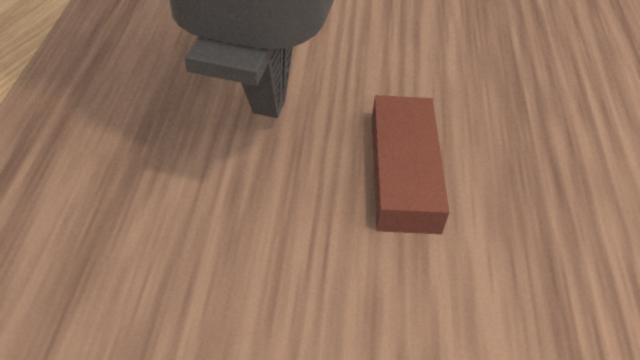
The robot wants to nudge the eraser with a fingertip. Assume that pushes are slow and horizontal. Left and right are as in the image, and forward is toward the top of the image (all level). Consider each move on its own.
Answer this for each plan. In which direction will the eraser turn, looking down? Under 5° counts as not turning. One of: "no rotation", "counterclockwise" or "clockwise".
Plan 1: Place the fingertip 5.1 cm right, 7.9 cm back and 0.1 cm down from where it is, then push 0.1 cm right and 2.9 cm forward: no rotation
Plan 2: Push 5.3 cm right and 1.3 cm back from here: clockwise
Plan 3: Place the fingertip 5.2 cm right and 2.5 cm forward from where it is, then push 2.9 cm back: no rotation
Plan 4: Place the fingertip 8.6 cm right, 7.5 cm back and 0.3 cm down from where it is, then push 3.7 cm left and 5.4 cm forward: clockwise
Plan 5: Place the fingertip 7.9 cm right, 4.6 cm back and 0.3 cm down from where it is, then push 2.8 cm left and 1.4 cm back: clockwise
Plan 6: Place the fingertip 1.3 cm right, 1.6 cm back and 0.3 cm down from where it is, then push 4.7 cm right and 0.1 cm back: clockwise
